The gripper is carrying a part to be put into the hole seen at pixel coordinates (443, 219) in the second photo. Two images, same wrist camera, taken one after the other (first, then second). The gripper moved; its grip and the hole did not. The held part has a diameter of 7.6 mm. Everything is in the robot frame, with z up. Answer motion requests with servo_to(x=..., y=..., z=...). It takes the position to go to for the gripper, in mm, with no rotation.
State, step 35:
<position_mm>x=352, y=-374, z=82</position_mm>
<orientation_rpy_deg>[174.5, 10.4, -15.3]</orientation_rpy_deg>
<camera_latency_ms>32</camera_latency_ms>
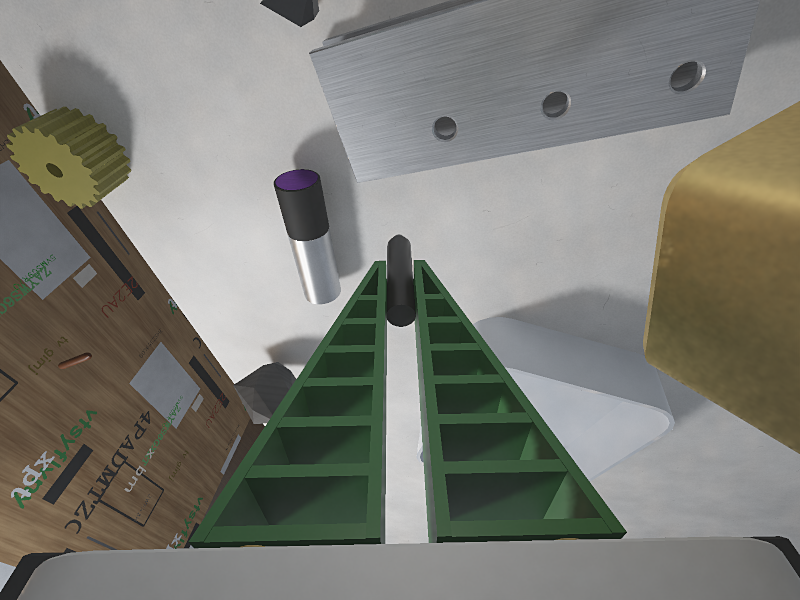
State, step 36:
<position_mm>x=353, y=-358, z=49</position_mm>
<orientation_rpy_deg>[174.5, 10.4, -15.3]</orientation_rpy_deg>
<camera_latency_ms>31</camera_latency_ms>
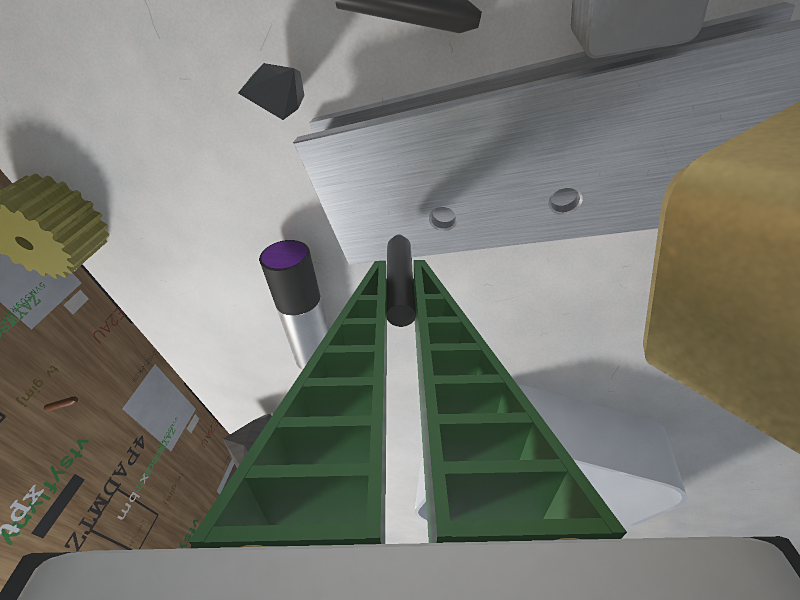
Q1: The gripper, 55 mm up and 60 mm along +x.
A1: servo_to(x=413, y=-358, z=104)
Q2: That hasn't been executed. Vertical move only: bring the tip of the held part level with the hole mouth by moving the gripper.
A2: servo_to(x=353, y=-358, z=42)
